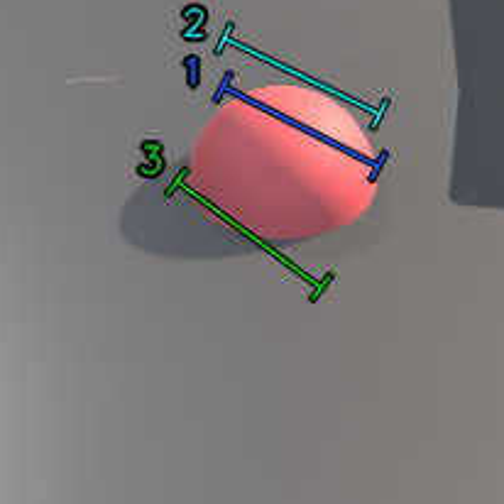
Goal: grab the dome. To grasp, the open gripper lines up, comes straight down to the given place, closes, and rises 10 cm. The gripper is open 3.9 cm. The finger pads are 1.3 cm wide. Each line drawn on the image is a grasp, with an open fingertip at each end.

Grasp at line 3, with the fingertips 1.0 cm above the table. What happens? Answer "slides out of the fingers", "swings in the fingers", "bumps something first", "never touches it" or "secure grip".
never touches it
